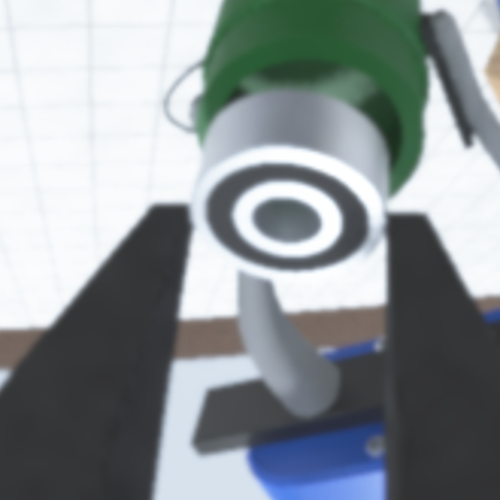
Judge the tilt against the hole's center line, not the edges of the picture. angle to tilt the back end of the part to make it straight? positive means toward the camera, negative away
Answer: +5°

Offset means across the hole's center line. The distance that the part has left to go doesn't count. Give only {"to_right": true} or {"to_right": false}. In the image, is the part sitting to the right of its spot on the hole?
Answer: {"to_right": false}

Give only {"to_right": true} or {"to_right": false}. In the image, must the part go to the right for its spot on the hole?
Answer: {"to_right": true}

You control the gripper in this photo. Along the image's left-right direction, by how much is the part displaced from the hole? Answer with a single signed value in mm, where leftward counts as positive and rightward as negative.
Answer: +1.9 mm
